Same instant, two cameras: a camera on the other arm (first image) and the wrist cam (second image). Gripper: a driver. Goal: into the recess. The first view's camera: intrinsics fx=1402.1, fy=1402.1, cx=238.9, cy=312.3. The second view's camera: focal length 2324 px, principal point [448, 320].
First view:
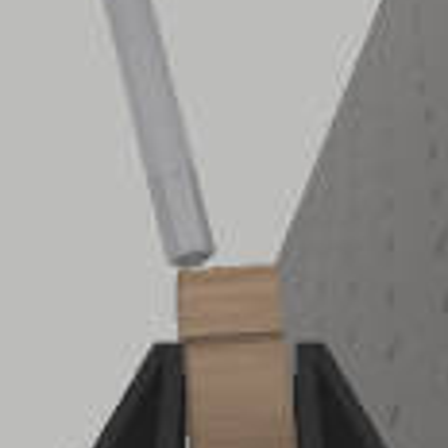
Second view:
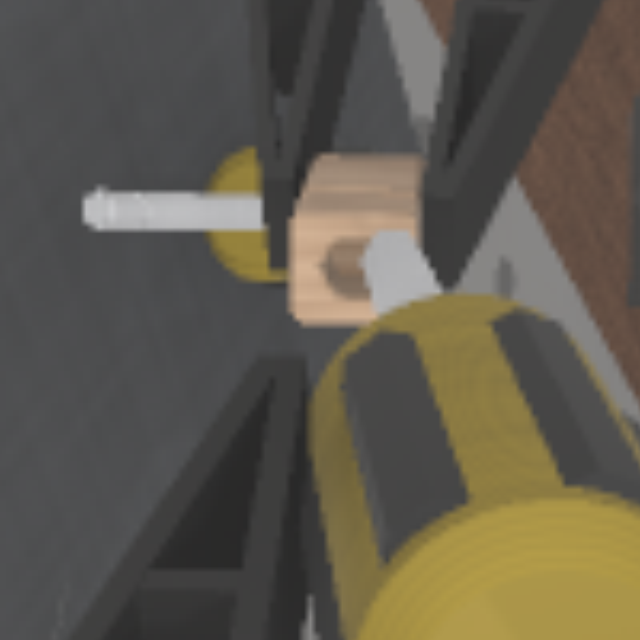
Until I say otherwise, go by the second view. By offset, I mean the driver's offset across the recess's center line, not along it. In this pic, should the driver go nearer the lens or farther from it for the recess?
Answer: Farther

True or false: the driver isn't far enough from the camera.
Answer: True

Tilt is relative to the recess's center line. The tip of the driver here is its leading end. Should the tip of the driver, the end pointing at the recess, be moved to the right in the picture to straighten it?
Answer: Yes

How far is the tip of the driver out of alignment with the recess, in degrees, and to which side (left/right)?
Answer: 8 degrees, left
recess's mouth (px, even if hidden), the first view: [225, 283]
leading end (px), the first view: [192, 259]
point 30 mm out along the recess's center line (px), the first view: [203, 64]
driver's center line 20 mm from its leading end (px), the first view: [156, 113]
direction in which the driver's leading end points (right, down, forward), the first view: [0.24, 0.92, -0.32]
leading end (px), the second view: [392, 257]
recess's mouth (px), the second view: [353, 268]
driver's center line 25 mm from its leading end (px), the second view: [420, 335]
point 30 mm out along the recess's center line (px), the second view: [330, 366]
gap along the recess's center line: 3 mm
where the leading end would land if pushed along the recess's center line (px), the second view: [393, 249]
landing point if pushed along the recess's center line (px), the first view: [194, 279]
